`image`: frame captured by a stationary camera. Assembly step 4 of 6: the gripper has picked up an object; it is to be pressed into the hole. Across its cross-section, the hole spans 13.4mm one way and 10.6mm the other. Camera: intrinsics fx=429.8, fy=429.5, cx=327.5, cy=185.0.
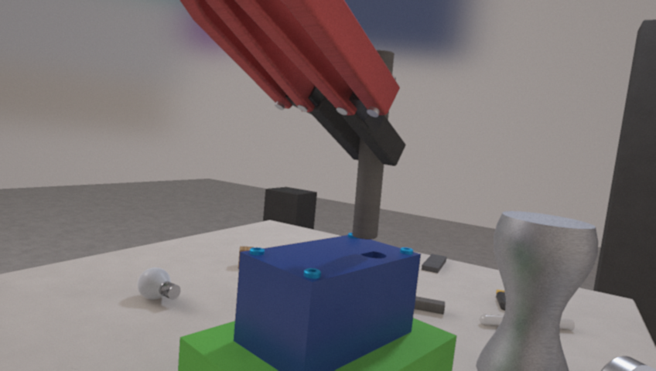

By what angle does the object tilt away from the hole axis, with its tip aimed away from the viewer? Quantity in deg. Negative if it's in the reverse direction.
3
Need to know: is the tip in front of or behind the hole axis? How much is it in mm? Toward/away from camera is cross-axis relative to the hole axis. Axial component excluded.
in front, 2 mm
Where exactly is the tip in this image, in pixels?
x=364, y=235
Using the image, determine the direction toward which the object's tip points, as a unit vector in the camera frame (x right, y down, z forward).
[-0.07, 0.98, 0.17]
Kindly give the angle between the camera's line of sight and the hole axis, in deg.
75°
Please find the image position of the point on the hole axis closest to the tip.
x=375, y=236
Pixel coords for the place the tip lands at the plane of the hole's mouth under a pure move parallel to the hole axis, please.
x=362, y=254
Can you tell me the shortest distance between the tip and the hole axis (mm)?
5 mm
